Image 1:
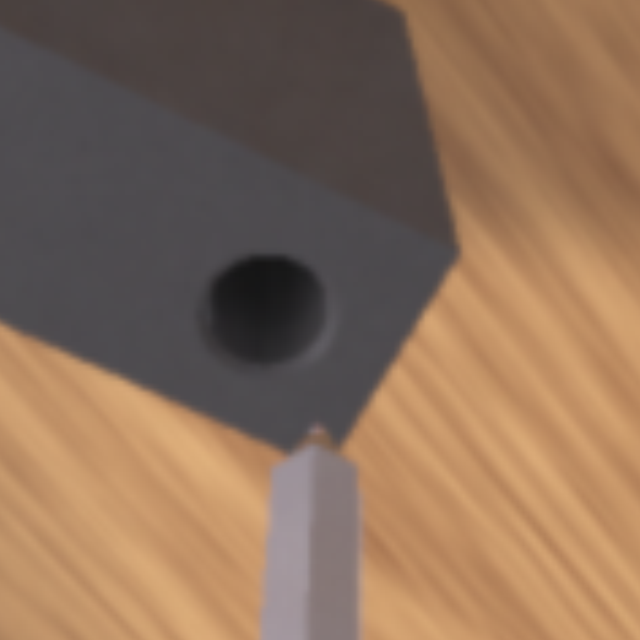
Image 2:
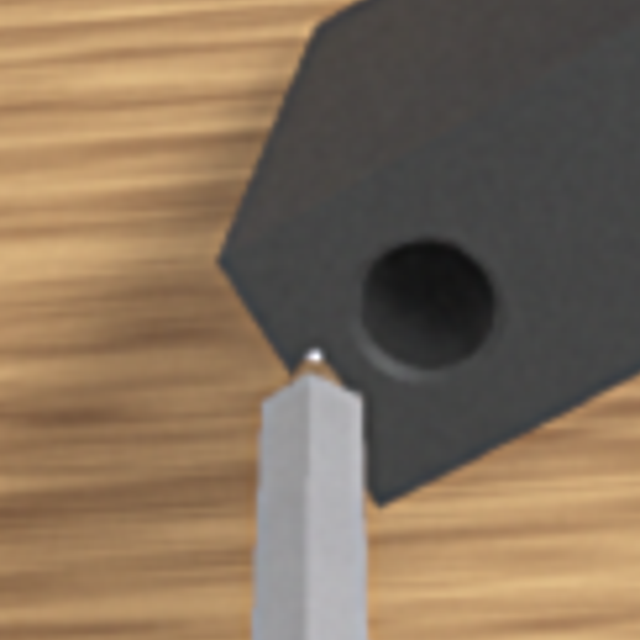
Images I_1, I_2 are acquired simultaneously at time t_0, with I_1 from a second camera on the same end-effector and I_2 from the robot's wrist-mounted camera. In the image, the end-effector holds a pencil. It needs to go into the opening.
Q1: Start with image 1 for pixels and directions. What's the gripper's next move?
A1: Tilt the pencil's tail end 4° to the right and 6° further from the camera, pivoting on its leading end. Move the pencil 3.2 mm to the left and 6.6 mm nearer to the camera. Then slide it straight in.
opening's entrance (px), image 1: (267, 314)
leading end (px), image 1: (318, 431)
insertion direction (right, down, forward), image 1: [-0.07, -0.55, 0.83]
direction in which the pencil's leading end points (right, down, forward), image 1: [0.00, -0.47, 0.88]
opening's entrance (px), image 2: (425, 310)
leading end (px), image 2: (313, 357)
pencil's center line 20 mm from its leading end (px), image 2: (312, 473)
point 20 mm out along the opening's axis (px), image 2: (397, 421)
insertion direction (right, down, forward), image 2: [0.13, -0.47, 0.87]
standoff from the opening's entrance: 9.3 mm
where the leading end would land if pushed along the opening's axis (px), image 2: (329, 308)
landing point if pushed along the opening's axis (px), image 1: (312, 379)
